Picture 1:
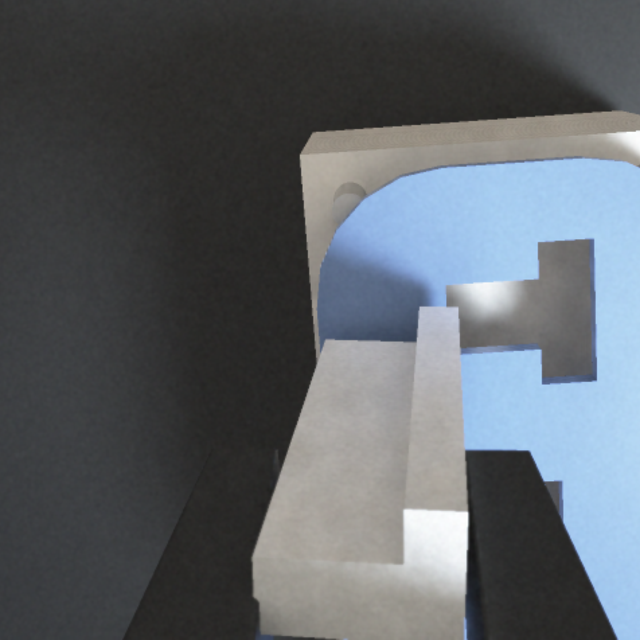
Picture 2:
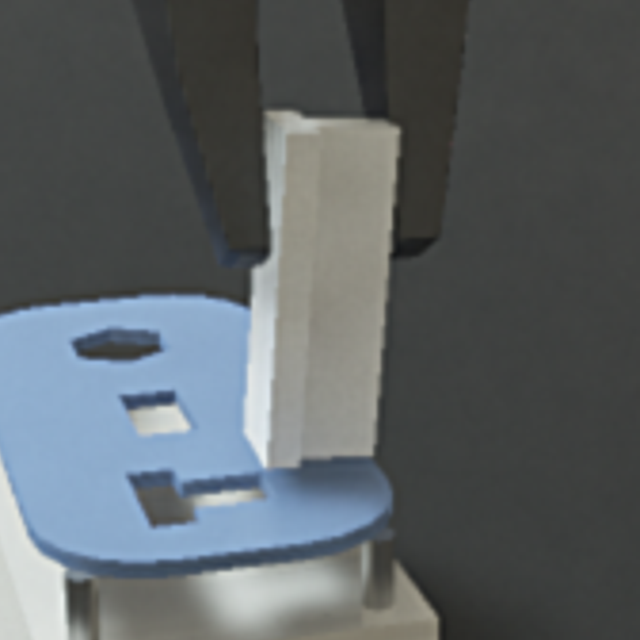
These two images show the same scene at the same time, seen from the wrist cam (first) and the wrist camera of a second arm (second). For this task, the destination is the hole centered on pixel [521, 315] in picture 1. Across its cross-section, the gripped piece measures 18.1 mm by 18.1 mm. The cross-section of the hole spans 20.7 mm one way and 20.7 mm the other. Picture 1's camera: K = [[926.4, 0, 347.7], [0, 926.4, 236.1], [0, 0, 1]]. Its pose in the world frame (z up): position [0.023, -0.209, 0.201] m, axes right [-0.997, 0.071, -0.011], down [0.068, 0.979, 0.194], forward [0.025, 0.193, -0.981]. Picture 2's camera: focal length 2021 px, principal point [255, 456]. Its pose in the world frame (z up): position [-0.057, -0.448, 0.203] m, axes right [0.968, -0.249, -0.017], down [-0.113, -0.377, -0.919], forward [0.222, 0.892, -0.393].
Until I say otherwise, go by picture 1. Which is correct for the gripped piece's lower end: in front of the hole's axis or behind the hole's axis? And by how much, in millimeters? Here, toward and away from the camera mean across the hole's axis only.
0 mm

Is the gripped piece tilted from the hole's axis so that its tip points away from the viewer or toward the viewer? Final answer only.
Toward

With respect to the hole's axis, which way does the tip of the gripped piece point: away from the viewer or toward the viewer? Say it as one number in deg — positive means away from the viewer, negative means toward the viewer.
-2

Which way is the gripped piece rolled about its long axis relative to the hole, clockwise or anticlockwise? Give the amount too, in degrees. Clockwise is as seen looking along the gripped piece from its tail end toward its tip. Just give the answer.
Clockwise, 4°

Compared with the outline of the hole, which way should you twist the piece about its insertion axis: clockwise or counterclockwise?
Twist it counterclockwise.

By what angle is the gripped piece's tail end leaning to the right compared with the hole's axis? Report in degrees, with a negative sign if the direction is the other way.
-6

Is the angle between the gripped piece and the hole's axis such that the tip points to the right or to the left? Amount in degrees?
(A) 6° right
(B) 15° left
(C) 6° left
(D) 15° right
A
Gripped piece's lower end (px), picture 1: [390, 367]
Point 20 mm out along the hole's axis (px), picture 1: [550, 362]
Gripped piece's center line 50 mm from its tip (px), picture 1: [359, 594]
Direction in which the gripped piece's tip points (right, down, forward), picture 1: [0.10, -0.26, 0.96]
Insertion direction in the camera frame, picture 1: [0.01, -0.19, 0.98]
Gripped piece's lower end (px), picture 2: [311, 449]
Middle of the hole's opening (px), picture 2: [203, 492]
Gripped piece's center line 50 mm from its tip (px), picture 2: [333, 130]
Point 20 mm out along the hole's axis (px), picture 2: [200, 369]
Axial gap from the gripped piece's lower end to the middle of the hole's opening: 3 mm
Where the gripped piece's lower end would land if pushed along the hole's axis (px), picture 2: [311, 465]
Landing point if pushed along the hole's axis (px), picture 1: [390, 361]

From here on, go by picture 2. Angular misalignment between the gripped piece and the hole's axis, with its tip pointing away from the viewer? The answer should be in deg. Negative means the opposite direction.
-5

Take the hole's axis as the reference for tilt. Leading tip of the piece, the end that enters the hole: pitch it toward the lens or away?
Away
